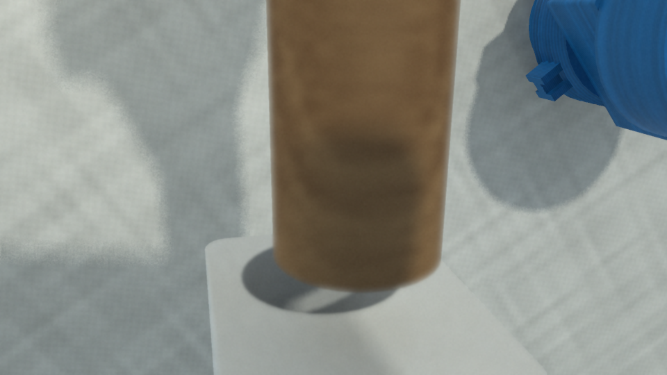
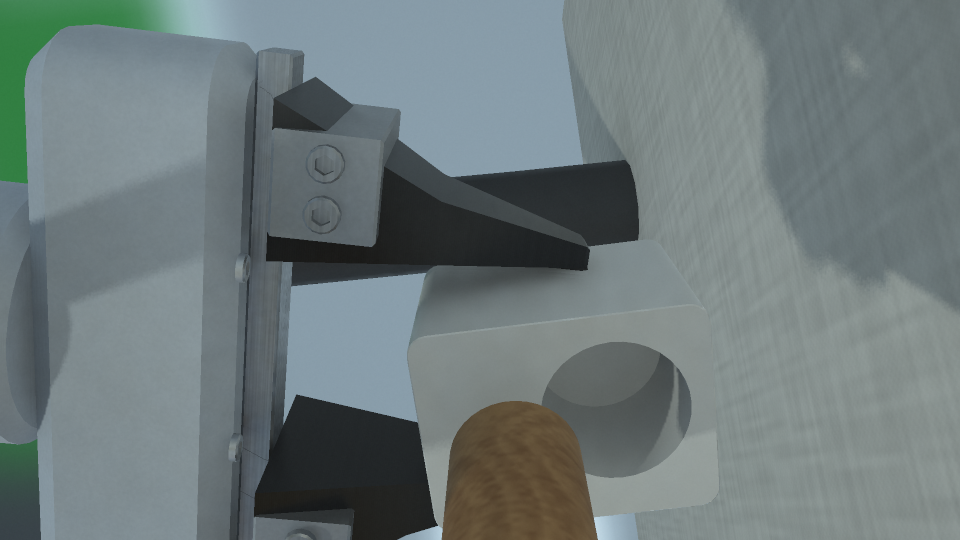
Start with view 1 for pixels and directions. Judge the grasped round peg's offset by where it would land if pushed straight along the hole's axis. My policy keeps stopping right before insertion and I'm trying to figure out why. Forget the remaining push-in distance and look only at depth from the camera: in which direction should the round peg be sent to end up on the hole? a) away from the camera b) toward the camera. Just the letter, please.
a
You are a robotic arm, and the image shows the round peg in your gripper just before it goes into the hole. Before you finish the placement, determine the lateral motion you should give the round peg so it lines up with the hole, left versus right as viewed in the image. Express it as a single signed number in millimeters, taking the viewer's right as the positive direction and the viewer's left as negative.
-4.5 mm
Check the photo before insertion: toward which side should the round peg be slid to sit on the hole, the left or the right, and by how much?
The left, 4.5 mm
